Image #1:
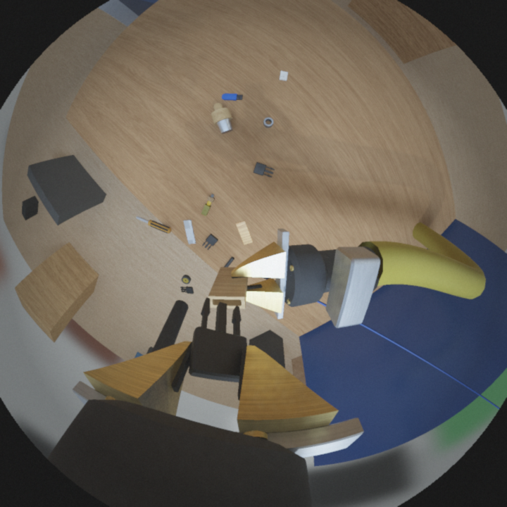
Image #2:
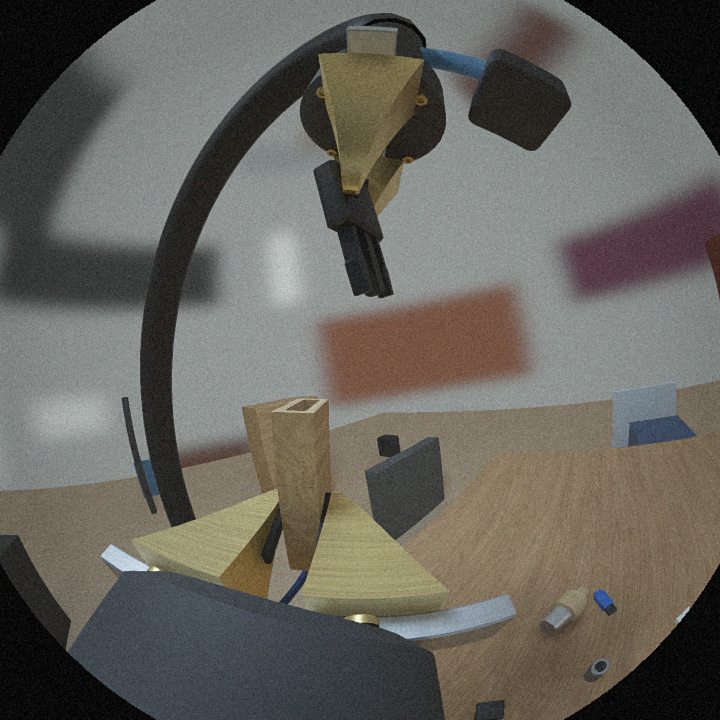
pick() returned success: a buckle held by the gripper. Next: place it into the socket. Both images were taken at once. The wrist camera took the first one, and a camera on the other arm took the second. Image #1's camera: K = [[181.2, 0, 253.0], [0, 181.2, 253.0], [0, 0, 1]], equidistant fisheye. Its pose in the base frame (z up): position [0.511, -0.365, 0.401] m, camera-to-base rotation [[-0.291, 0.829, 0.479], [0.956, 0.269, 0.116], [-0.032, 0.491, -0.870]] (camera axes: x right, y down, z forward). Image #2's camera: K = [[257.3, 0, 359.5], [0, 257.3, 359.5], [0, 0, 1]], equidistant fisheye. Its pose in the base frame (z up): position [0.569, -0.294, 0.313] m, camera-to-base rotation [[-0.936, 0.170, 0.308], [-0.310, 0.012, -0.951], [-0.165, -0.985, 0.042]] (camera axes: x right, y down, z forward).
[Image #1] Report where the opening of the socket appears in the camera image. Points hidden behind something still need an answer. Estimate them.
[226, 302]

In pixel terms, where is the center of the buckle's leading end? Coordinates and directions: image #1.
[221, 304]

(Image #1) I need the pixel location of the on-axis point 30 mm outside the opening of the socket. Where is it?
[219, 330]

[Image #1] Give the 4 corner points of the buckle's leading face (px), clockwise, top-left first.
[206, 297], [239, 306], [236, 311], [203, 302]

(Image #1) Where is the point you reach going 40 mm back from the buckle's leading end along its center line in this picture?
[219, 376]

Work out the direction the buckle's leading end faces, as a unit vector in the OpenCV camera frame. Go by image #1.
[-0.08, -0.56, 0.83]

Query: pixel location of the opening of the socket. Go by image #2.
[304, 404]

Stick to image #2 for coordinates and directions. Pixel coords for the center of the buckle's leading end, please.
[375, 295]

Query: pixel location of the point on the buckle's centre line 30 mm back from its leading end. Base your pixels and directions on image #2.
[350, 205]

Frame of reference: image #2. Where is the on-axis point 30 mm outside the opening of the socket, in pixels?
[304, 304]

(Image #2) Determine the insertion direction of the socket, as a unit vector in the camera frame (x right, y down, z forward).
[0.01, 1.00, -0.02]

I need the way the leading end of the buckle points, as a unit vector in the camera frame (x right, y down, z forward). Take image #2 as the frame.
[0.25, 0.97, 0.07]

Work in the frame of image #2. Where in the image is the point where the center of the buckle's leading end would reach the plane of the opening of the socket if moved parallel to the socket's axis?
[377, 406]

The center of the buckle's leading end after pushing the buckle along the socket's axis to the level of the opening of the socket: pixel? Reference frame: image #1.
[229, 277]

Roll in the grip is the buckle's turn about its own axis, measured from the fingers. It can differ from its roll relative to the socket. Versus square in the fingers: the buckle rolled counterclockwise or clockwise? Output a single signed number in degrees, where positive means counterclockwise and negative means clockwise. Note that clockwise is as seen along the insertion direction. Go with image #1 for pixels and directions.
-28

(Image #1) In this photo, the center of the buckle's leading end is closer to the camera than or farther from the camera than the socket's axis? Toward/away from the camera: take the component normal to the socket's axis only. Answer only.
Closer

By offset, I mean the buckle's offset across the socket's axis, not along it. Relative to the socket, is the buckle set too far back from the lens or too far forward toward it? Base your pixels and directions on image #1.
Too far forward toward the lens, 21 mm.

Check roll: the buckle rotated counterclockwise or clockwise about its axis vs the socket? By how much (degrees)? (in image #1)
Clockwise, 27 deg

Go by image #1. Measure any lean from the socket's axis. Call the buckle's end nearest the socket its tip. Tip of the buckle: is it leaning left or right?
Left.

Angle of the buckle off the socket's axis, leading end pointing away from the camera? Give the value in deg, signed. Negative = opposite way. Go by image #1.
-12

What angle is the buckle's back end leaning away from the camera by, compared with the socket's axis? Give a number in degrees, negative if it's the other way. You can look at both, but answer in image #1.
12

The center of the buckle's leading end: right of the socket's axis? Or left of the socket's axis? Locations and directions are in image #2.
Right

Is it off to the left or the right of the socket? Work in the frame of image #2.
right
